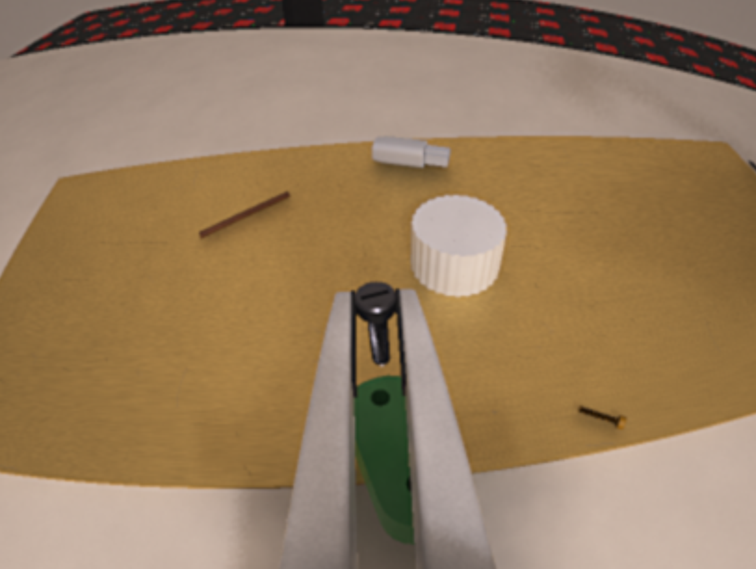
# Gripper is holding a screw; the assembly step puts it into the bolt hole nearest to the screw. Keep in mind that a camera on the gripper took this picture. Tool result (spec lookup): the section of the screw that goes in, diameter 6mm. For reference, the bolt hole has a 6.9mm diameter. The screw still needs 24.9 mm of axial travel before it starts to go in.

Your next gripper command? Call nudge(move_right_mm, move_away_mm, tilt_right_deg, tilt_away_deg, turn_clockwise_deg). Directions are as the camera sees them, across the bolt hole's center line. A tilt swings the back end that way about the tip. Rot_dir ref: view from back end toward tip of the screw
nudge(-0.8, 0.7, 2, -1, 0)
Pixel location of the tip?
(381, 358)
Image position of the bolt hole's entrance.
(380, 397)
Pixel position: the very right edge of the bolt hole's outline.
(390, 397)
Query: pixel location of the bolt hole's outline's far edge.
(380, 389)
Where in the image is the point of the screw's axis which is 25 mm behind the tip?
(375, 303)
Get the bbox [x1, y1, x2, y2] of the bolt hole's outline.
[370, 389, 390, 406]
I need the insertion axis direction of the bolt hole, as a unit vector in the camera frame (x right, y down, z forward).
[0.03, 0.70, 0.71]
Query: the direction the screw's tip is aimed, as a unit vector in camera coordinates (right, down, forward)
[0.07, 0.71, 0.70]
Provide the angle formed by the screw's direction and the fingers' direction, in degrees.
91 degrees
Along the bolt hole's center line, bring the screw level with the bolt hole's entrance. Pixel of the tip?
(382, 399)
